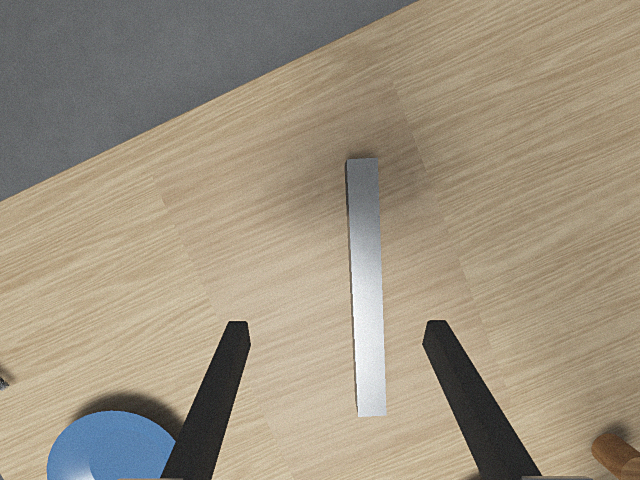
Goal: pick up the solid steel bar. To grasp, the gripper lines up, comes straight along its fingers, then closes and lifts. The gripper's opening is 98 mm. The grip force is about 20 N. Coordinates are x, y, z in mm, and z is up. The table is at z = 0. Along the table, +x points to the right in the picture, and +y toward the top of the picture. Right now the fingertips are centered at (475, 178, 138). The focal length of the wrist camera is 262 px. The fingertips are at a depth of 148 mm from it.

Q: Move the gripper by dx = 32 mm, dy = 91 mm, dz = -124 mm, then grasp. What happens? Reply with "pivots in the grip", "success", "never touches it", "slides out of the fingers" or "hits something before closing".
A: pivots in the grip

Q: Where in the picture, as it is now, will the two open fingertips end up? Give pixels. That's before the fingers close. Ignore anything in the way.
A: (312, 189) and (409, 189)

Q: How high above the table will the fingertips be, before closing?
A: 14 mm

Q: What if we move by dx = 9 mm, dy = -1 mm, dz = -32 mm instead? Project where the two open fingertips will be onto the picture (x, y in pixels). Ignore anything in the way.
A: (275, 313) and (418, 313)

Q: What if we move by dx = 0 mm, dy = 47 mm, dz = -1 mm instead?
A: (248, 249) and (425, 248)

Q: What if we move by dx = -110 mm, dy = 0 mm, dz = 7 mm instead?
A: (42, 337) and (224, 337)

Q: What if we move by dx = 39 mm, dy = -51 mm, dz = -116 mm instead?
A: (319, 329) and (415, 329)

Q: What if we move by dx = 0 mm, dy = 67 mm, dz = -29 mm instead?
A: (259, 213) and (409, 213)

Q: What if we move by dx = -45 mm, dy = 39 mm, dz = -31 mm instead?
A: (192, 254) and (339, 254)

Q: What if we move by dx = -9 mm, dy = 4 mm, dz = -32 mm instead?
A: (248, 306) and (391, 305)
